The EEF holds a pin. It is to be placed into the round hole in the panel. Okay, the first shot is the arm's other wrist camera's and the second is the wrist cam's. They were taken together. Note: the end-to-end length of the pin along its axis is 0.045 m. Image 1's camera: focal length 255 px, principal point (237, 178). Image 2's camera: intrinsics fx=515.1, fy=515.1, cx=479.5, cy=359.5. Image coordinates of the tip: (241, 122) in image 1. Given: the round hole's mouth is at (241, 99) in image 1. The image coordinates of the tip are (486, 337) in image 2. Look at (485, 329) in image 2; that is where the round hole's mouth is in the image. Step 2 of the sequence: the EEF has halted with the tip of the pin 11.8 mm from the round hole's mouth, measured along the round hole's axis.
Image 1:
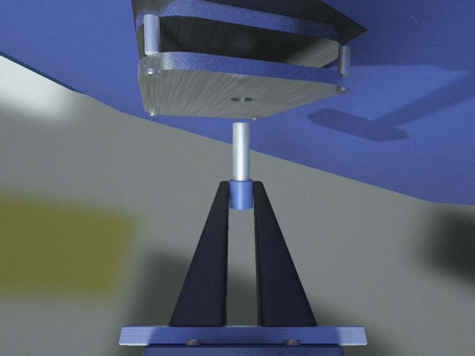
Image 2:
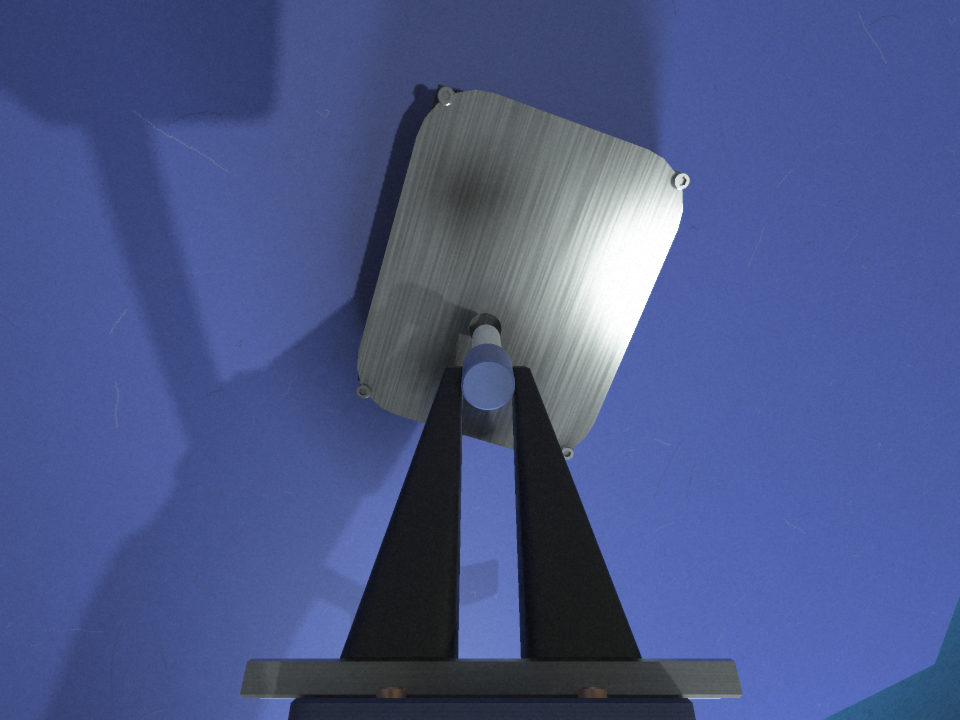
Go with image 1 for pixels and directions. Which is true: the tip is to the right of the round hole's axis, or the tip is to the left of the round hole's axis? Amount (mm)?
Left, 0.2 mm
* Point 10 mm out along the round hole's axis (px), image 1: (241, 119)
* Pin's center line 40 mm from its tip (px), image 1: (241, 197)
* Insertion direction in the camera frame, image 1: [0.00, -0.99, -0.10]
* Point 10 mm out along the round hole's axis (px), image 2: (485, 336)
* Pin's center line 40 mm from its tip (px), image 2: (487, 378)
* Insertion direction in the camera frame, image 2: [0.00, -0.30, 0.96]
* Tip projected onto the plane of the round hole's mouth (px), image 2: (485, 328)
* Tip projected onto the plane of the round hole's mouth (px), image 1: (241, 99)
